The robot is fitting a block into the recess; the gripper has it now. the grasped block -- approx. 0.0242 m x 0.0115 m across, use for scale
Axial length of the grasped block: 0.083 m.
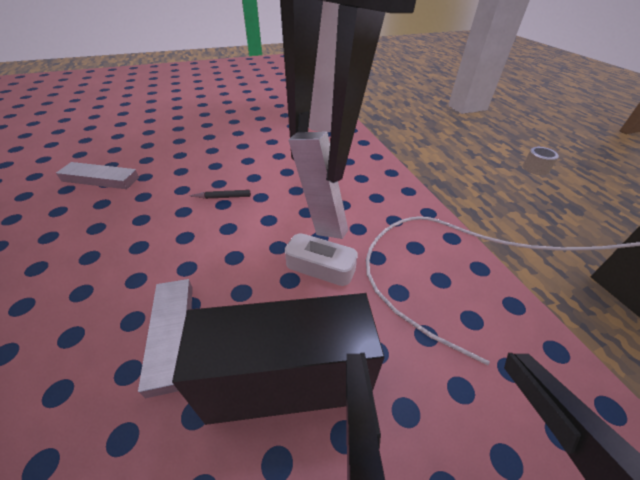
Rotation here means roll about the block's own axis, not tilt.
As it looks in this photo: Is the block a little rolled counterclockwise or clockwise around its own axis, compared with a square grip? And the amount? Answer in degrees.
counterclockwise, 18.6°
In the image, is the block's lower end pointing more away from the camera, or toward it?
away
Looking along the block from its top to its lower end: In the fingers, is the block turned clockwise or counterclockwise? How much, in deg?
counterclockwise, 18.6°
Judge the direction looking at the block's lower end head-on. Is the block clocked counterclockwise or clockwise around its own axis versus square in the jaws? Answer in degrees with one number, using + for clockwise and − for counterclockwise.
18.6
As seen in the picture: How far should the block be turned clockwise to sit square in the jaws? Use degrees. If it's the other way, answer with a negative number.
18.6
